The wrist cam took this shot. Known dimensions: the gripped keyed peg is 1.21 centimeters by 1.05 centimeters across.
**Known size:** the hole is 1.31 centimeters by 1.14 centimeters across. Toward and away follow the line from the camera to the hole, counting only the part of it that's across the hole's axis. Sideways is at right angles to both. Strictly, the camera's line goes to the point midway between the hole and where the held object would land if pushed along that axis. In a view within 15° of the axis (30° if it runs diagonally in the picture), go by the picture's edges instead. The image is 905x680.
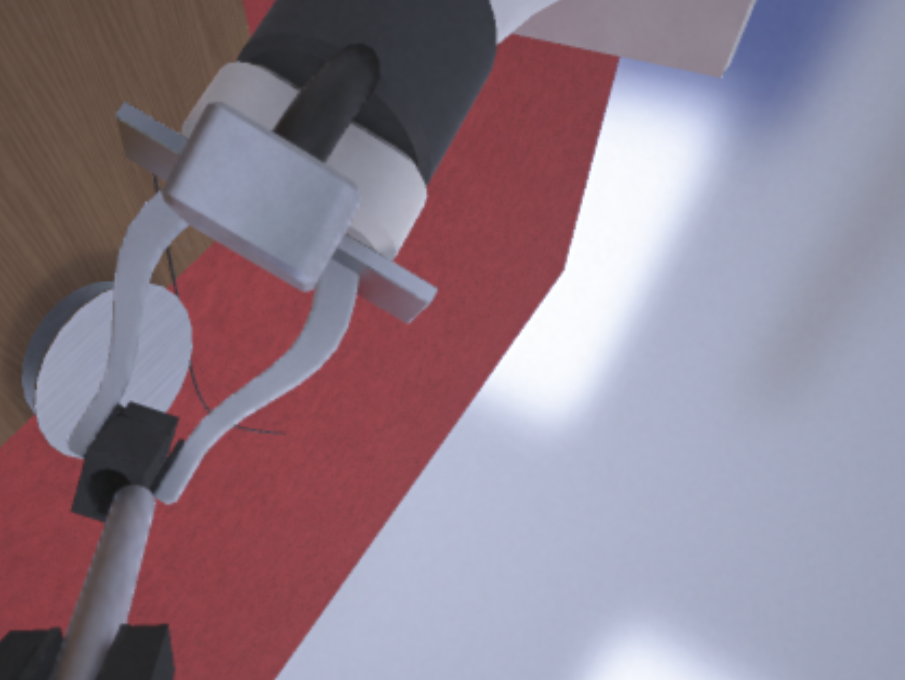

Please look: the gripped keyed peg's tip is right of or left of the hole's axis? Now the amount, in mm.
Right, 7.1 mm
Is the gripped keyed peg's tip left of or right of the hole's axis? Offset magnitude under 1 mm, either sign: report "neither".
Right
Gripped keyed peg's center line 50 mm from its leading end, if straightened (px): (60, 625)
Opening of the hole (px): (108, 490)
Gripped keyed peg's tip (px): (134, 502)
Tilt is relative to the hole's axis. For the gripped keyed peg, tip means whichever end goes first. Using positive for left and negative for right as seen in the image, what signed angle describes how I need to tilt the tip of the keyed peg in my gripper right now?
-8°
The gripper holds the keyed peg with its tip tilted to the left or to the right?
The tip is tilted to the left.
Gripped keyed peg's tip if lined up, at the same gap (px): (106, 492)
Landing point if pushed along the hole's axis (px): (136, 500)
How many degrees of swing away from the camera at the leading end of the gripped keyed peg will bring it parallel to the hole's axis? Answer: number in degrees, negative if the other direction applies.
3
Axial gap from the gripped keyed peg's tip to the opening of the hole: 1.4 mm
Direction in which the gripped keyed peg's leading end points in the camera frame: [-0.09, -0.43, 0.90]
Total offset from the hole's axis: 7.3 mm
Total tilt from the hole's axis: 9°
